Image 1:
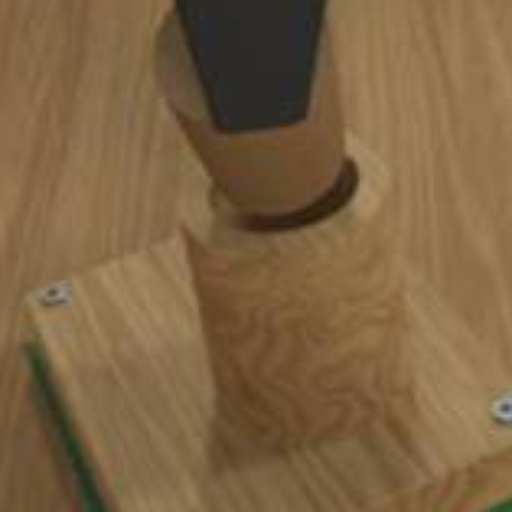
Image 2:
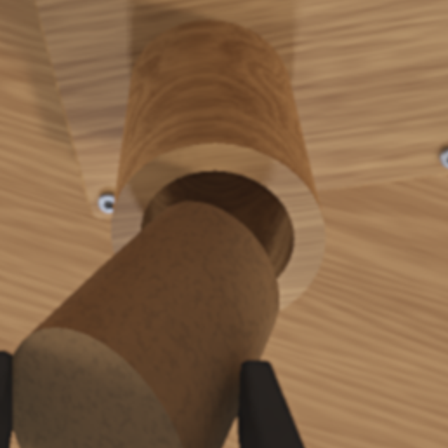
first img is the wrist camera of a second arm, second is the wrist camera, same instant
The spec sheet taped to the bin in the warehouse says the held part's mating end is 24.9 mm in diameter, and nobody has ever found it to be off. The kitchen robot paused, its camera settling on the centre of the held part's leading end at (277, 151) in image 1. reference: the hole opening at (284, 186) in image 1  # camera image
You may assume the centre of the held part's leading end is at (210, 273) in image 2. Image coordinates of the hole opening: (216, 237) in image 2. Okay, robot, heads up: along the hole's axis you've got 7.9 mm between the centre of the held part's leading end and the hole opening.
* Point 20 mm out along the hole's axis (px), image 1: (267, 85)
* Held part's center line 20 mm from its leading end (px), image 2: (146, 363)
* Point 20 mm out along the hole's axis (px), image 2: (222, 346)
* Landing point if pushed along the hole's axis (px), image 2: (208, 234)
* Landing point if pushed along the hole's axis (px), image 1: (283, 191)
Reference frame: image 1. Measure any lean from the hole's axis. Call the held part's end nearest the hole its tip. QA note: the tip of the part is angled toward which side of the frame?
Right
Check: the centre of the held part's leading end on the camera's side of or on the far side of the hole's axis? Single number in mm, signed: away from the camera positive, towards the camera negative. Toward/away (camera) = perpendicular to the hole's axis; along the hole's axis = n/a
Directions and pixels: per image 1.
-1.3
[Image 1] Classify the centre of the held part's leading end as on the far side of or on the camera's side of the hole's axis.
Camera's side
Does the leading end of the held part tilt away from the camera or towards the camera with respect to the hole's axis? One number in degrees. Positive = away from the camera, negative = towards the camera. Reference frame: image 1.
+27
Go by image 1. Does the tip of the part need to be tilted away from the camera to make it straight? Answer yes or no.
no
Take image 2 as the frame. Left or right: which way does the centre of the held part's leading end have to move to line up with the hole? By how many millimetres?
1.3 mm right
